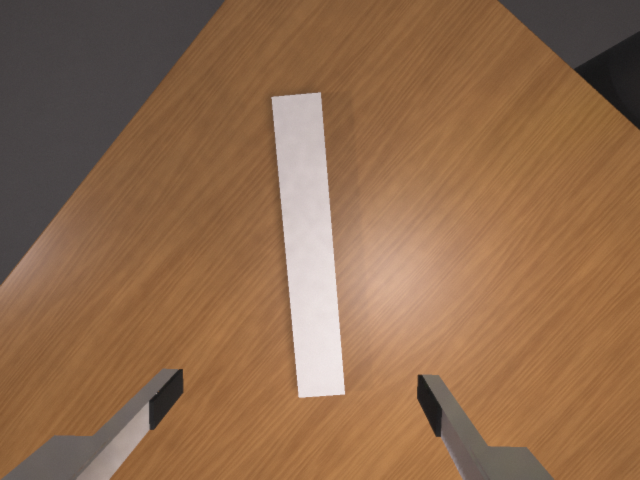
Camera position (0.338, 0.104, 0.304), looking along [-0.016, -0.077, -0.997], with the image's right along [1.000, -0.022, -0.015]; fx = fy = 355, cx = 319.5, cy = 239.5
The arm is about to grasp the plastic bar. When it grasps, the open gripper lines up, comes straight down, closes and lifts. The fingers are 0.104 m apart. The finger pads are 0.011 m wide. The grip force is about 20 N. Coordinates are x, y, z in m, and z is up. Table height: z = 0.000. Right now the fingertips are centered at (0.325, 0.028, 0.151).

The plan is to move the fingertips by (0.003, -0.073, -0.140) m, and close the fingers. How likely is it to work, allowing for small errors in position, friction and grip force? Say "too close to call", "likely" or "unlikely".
too close to call

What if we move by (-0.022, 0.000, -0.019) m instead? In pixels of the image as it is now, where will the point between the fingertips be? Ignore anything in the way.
(258, 365)

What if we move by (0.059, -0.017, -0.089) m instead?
(393, 343)

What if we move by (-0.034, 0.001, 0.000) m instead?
(224, 381)

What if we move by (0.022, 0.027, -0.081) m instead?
(340, 285)
